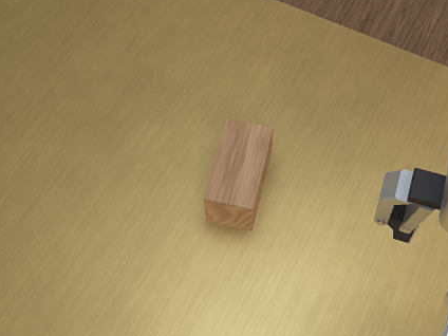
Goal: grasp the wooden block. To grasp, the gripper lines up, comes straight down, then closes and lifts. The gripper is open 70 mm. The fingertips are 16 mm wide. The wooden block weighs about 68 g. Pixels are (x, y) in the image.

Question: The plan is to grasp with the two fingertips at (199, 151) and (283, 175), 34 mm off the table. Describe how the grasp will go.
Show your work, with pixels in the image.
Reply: Way in: clear.
The fingers overlap it by 6 mm from their tips.
Width at the pads: 38 mm
Once gripped, the pads press on it head-on.
Weight: about 68 g
Center of mass: (239, 174), 3 mm horizontally from the middle of where it's gripped
The pads can hold that.
Answer: It's held firmly, and lifts cleanly.
